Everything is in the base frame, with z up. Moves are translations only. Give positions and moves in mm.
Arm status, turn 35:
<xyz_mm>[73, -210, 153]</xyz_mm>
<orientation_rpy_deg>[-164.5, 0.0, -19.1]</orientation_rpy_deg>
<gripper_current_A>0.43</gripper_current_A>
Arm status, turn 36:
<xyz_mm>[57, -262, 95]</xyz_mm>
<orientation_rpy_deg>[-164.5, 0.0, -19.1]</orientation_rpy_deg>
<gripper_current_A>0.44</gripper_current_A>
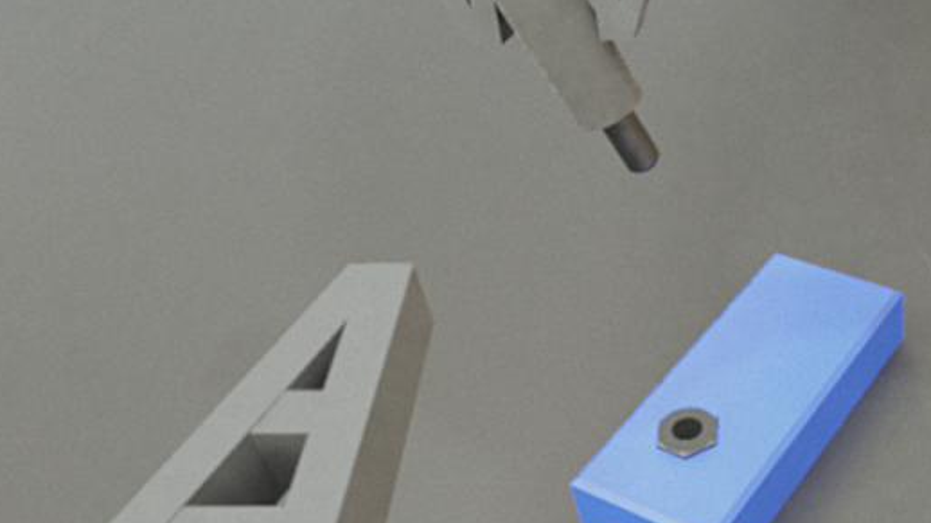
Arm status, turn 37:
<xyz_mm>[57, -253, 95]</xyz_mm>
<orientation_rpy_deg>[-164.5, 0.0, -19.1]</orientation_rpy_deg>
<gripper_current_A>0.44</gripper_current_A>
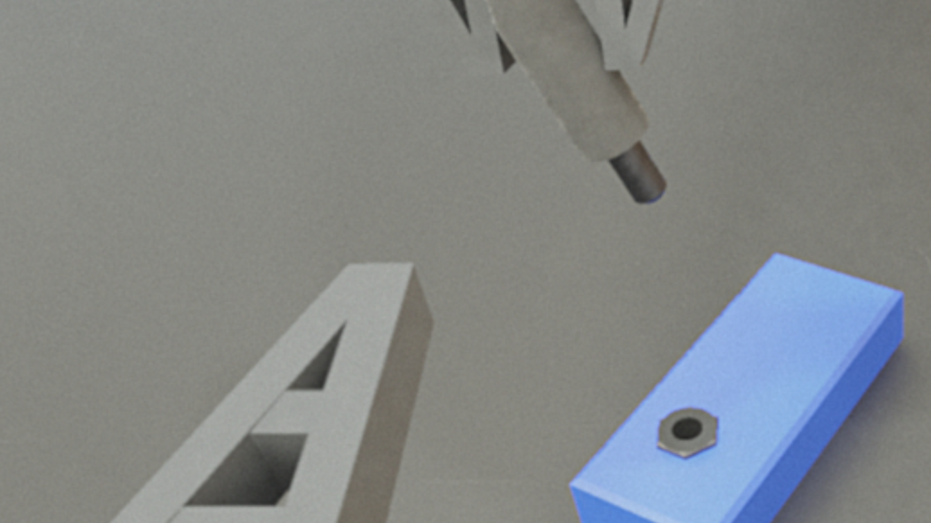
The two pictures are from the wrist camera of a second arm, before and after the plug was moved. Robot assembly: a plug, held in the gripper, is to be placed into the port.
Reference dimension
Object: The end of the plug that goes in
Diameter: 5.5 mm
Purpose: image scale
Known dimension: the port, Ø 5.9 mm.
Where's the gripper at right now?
[57, -253, 95]
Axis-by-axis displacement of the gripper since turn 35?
[-16, -43, -58]
